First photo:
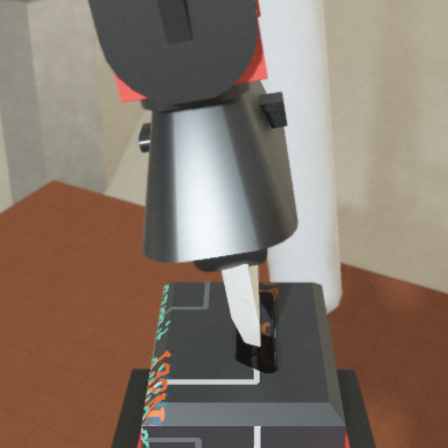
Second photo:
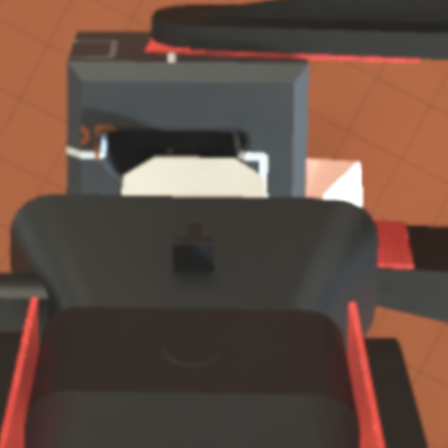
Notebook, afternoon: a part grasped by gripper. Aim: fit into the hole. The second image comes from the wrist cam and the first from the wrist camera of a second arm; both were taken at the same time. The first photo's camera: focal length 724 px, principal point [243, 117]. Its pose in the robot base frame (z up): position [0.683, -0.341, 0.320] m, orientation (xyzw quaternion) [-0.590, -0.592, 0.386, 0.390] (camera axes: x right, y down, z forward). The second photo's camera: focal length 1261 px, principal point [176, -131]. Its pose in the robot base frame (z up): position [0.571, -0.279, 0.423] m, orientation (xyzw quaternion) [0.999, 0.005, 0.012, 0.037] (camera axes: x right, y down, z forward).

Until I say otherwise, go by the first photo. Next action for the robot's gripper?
Tilt the part's tail end 10° right, pivoting on its tip. Move the part 3.6 mm away from the camera. Then guide it straight in.
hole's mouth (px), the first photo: [255, 326]
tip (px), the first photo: [252, 324]
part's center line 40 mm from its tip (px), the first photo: [210, 118]
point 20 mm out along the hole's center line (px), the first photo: [256, 232]
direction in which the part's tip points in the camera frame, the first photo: [0.17, 0.92, 0.35]
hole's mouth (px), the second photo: [171, 155]
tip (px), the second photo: [194, 166]
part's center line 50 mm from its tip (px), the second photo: [192, 376]
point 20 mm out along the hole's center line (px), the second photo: [171, 199]
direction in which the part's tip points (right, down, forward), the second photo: [0.02, -0.25, 0.97]
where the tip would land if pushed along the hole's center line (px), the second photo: [194, 160]
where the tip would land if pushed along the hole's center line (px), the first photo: [251, 339]
